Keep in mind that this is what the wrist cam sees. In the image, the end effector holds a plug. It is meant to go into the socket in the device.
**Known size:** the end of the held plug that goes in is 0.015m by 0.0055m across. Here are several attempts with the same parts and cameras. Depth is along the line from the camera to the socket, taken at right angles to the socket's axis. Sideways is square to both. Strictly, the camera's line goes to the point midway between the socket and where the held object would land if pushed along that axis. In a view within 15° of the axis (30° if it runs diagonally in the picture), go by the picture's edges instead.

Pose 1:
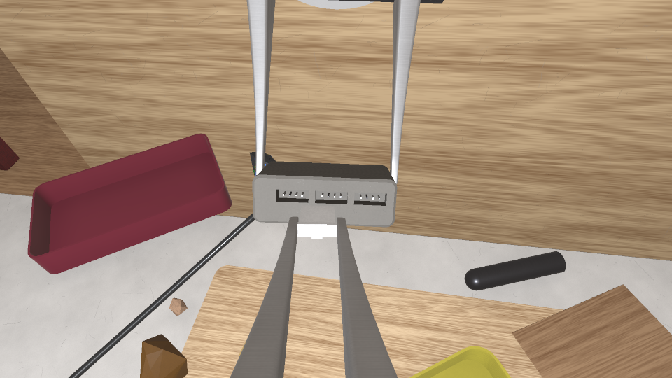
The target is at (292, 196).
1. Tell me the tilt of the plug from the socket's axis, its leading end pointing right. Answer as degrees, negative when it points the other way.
-5.9
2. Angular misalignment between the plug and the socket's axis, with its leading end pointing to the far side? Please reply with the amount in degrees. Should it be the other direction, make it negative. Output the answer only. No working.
-8.2
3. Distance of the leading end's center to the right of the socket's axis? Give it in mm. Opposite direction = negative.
13.5
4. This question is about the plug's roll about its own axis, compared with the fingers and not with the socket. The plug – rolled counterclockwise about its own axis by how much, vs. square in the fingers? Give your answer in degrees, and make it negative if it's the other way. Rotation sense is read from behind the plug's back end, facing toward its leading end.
0.0
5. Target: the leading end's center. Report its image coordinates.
(317, 210)
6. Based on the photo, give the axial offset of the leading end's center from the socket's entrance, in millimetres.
10.4 mm

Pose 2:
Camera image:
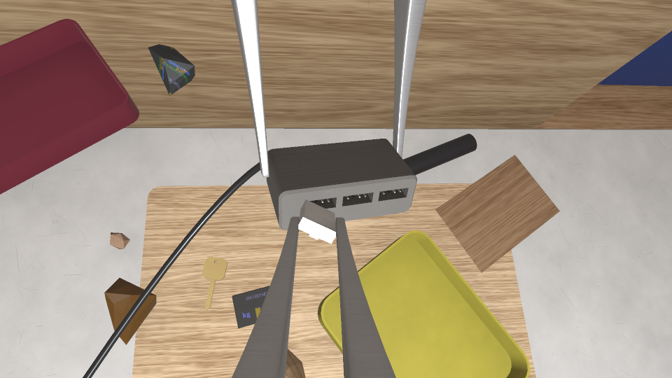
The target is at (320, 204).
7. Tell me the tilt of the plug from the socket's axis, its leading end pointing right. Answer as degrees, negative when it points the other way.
10.2
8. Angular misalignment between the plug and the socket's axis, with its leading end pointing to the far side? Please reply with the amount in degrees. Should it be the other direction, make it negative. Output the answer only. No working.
18.4
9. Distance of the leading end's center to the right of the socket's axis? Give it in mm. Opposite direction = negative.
-2.3
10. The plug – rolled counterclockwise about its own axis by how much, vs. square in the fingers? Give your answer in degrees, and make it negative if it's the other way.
-26.7
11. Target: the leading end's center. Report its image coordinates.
(317, 210)
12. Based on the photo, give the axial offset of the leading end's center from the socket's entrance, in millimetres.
4.7 mm

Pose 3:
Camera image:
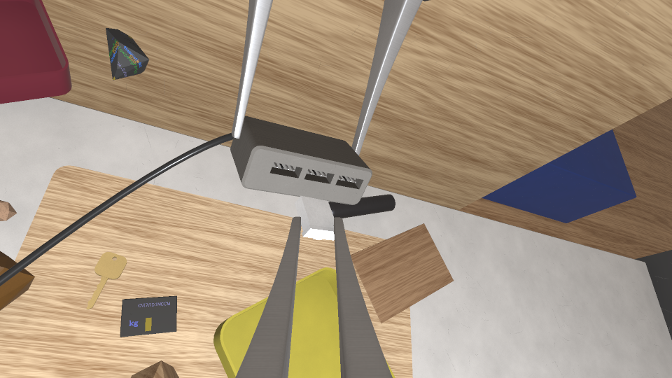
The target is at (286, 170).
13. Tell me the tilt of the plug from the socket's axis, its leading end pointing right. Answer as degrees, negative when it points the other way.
8.4
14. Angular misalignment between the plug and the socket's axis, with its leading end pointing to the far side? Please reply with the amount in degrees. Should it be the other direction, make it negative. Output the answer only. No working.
-15.0
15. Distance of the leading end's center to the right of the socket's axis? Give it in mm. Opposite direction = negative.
3.2
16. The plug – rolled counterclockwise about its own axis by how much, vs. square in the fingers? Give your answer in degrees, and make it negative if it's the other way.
-33.1
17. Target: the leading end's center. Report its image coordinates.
(311, 201)
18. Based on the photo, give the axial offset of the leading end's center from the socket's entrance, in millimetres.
27.2 mm

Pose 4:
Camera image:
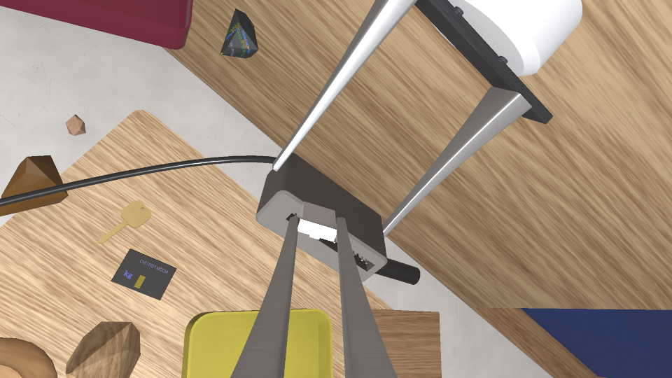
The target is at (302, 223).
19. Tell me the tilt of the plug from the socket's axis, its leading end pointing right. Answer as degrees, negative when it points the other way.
-1.1
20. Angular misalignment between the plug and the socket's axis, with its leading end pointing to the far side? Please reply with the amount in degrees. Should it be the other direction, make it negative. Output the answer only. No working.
10.1
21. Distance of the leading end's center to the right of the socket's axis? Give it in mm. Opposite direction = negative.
6.6
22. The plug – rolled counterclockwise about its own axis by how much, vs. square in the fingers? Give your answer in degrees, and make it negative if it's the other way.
-17.9
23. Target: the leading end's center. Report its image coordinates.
(317, 210)
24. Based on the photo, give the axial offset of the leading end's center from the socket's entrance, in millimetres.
2.9 mm

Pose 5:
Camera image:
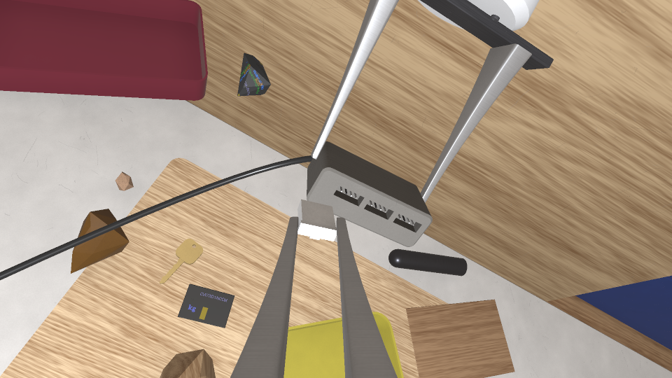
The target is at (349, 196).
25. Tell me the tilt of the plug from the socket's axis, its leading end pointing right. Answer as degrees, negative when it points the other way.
-3.0
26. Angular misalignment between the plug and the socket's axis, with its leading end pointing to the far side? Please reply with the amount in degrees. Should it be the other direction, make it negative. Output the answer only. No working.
-4.7
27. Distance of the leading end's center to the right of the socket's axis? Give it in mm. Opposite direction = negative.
-17.2
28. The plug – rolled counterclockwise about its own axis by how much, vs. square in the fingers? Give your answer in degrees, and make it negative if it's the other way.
-17.3
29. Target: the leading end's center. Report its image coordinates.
(315, 207)
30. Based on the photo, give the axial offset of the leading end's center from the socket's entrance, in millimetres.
27.0 mm

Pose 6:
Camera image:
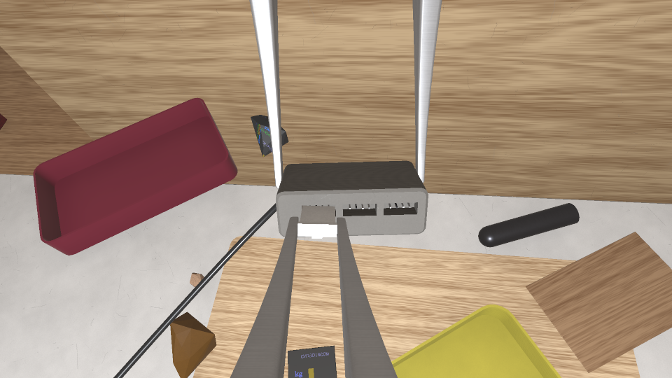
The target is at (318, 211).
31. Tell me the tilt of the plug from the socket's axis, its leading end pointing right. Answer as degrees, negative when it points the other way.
-0.1
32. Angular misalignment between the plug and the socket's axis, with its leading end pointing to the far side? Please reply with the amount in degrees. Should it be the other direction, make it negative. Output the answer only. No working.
0.6
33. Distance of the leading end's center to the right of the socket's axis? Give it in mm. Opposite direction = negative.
-0.1
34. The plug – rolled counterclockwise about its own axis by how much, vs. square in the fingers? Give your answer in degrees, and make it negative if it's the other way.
0.0
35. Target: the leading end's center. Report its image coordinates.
(318, 211)
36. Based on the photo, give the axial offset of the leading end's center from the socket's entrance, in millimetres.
0.2 mm

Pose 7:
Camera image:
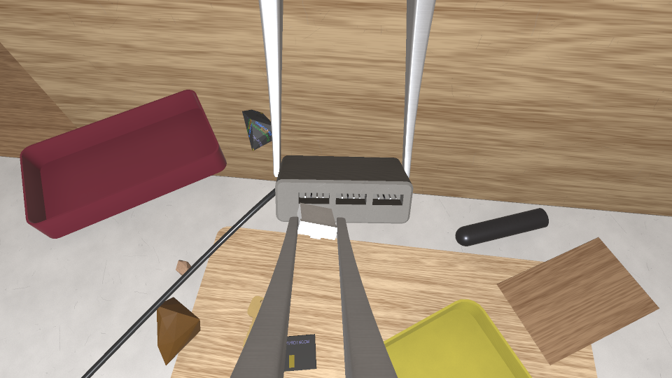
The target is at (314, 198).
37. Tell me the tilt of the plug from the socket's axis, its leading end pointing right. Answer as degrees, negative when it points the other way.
-5.6
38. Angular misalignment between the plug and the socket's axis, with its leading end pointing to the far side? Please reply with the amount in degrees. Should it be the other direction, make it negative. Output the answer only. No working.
0.1
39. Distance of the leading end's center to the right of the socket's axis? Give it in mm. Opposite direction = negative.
0.4
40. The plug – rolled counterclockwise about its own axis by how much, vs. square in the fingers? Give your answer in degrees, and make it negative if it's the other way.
-13.8
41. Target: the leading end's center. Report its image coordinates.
(314, 210)
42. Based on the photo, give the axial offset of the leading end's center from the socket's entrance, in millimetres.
19.1 mm

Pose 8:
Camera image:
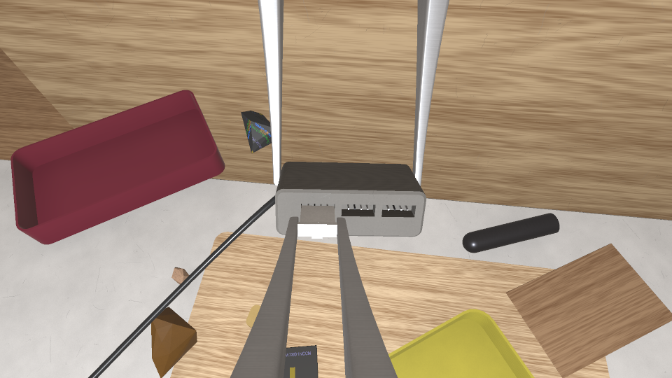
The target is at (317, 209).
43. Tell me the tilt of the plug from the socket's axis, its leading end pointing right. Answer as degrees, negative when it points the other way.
0.0
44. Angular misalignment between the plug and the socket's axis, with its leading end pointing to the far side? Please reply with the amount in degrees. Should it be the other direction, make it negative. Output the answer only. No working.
0.0
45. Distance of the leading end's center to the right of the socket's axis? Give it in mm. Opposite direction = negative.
0.0
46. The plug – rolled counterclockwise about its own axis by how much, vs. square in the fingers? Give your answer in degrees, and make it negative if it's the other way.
0.0
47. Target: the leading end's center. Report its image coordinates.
(317, 210)
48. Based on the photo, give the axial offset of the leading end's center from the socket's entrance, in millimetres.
0.9 mm
